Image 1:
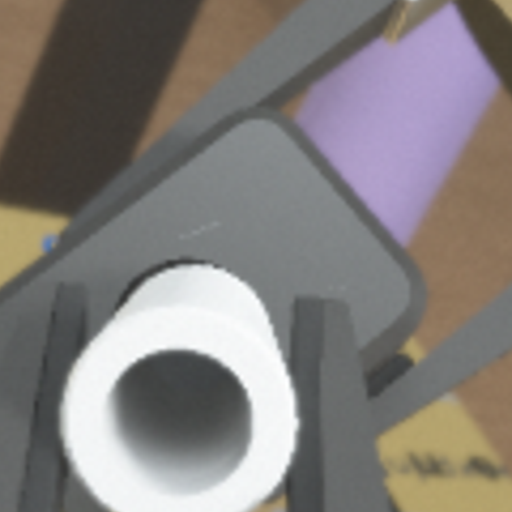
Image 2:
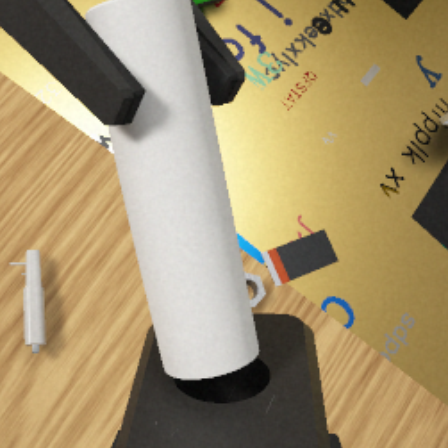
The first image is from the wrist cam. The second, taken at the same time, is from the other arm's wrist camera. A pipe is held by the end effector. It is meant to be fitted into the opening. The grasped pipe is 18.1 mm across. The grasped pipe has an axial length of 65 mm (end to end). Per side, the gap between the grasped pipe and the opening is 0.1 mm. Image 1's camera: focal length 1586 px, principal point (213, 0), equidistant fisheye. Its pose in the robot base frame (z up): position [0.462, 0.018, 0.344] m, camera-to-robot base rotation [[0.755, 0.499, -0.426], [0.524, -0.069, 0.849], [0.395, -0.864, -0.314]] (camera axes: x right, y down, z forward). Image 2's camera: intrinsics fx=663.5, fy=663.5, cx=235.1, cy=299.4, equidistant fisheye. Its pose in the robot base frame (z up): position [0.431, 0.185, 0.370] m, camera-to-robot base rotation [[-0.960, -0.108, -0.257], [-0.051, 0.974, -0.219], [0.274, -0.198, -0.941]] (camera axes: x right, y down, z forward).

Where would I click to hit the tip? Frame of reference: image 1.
(194, 341)
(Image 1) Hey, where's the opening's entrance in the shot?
(186, 332)
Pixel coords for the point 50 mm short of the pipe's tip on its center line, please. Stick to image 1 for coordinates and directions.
(183, 397)
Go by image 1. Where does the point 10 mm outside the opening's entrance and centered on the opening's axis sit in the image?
(184, 318)
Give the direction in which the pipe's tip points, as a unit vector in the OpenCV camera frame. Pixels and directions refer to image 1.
[0.01, 0.12, 0.99]
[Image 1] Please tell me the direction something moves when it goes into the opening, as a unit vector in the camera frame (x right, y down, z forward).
[0.00, 0.37, 0.93]
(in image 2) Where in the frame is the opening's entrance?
(221, 374)
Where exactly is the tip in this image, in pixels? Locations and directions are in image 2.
(211, 357)
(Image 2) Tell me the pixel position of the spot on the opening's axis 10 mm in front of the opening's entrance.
(221, 328)
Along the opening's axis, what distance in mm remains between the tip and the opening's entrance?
3.6 mm
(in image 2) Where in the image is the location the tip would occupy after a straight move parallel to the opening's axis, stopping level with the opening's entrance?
(211, 373)
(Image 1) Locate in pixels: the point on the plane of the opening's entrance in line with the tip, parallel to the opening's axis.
(194, 346)
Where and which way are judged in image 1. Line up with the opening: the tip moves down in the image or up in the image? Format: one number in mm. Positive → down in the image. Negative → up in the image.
-1.7
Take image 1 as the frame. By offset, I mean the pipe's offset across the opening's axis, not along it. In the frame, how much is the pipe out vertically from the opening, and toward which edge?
1.7 mm, toward the bottom edge
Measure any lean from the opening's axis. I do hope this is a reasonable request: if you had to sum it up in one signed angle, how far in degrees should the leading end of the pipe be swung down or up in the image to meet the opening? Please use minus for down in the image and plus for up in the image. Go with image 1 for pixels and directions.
-15°
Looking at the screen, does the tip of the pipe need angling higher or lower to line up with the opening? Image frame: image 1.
Lower
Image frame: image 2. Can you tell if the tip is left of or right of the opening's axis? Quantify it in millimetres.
left, 1.9 mm
